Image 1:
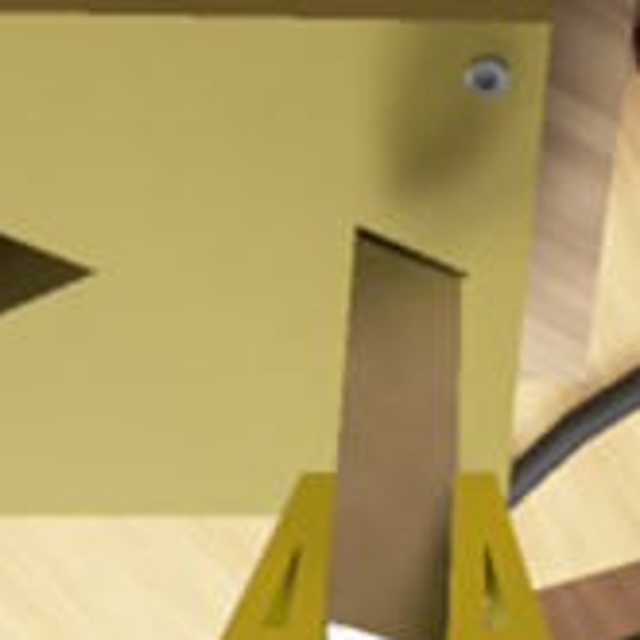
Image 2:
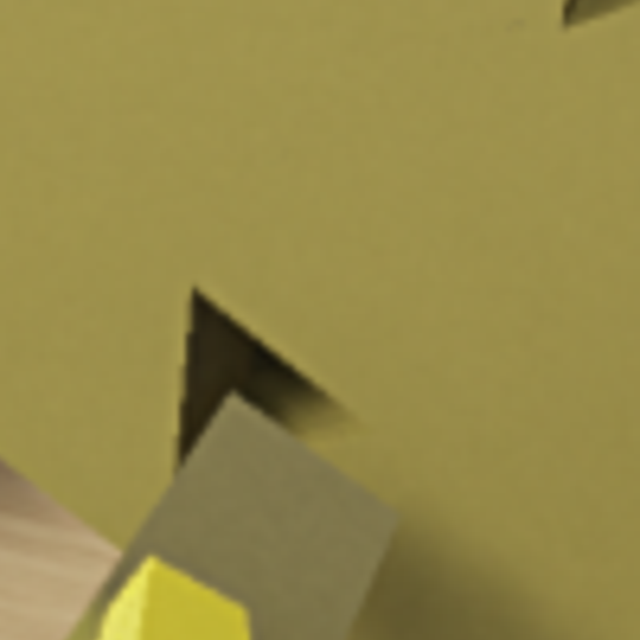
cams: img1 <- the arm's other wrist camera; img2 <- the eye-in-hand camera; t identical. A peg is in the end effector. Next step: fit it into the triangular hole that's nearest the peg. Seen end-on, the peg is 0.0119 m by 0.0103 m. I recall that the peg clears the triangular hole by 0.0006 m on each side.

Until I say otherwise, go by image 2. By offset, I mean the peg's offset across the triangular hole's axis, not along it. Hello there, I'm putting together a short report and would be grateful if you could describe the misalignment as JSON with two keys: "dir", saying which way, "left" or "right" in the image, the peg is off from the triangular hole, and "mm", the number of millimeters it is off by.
{"dir": "right", "mm": 3.9}
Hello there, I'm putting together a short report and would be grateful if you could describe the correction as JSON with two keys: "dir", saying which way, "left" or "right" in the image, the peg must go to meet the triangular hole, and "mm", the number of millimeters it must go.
{"dir": "left", "mm": 3.9}
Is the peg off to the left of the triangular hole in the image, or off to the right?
It's off to the right.
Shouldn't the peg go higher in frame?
Yes
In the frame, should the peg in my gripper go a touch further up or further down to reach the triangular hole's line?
up
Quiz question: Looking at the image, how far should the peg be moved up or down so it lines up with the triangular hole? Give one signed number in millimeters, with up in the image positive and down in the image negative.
+2.7 mm
